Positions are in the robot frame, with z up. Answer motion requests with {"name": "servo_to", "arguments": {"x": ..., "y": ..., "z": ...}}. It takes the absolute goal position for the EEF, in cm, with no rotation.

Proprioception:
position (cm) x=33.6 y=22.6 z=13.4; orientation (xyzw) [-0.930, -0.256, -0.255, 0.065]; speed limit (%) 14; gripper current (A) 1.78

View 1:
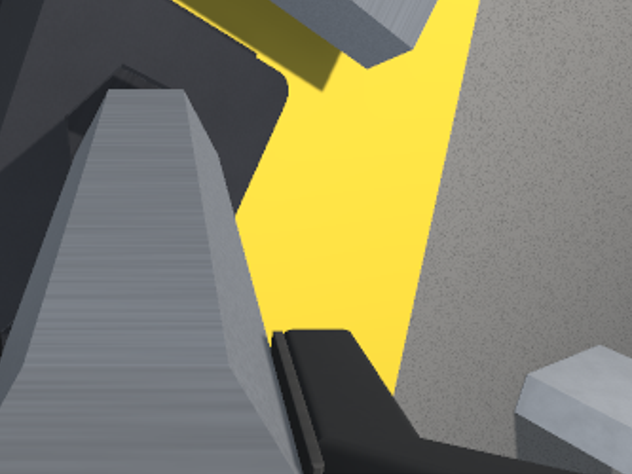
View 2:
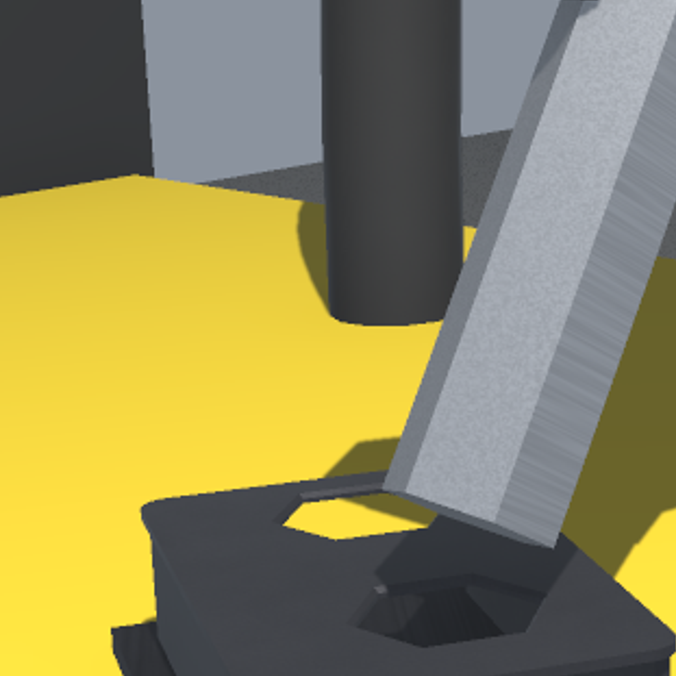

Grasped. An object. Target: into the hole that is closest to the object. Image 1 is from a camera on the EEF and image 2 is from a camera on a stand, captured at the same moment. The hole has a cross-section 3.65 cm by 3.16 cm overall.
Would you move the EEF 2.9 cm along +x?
{"name": "servo_to", "arguments": {"x": 36.5, "y": 22.6, "z": 13.4}}
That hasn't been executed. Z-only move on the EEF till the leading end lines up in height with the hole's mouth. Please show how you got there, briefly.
Now at x=33.6 y=22.6 z=13.4
Move by x=0.0 y=0.0 z=-1.7
x: 33.6 + 0.0 = 33.6
y: 22.6 + 0.0 = 22.6
z: 13.4 - 1.7 = 11.7
Answer: {"name": "servo_to", "arguments": {"x": 33.6, "y": 22.6, "z": 11.7}}
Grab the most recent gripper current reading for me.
1.78 A
